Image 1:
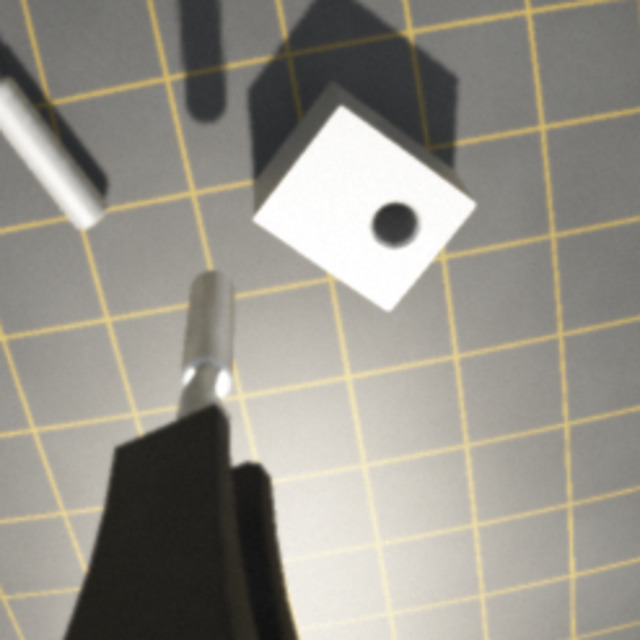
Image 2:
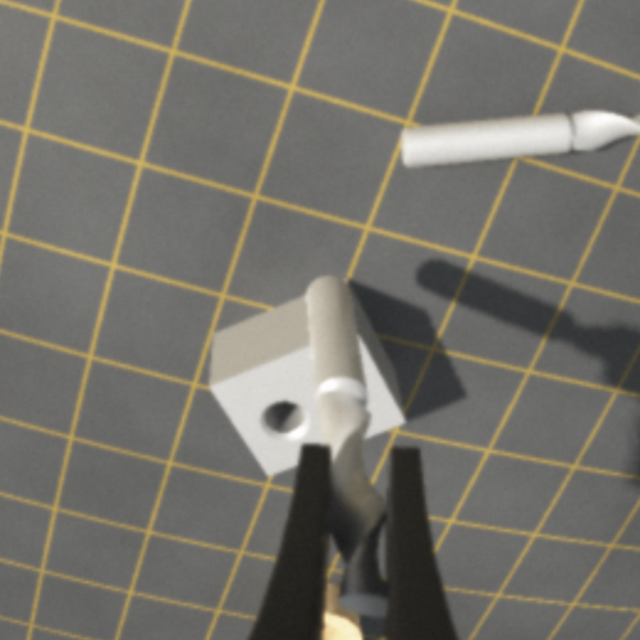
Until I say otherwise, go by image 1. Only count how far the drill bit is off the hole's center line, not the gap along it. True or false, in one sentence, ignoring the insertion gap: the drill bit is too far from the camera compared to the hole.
True, it is too far from the camera.
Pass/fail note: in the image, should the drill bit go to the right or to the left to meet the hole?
To the right
